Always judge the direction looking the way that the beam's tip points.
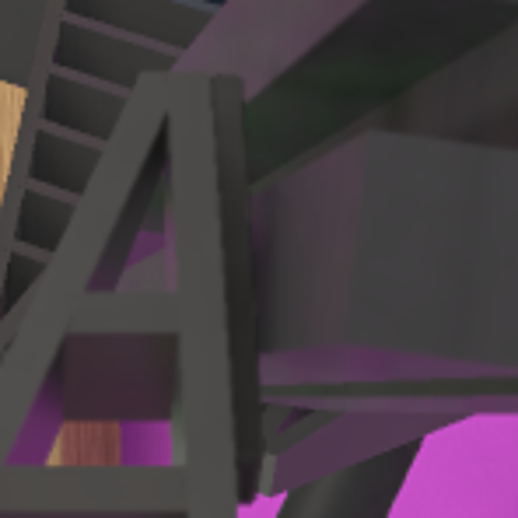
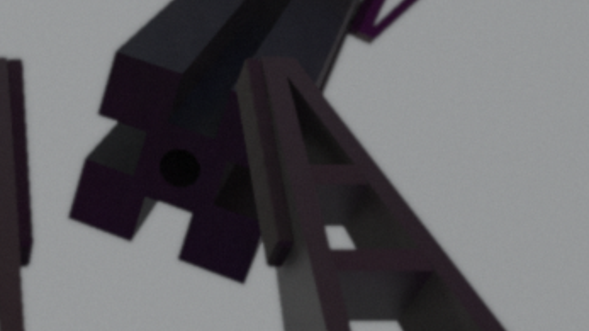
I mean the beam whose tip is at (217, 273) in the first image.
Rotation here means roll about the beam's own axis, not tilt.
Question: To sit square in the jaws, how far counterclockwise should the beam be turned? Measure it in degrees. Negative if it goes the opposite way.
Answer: +7.8

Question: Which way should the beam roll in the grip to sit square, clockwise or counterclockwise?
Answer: counterclockwise
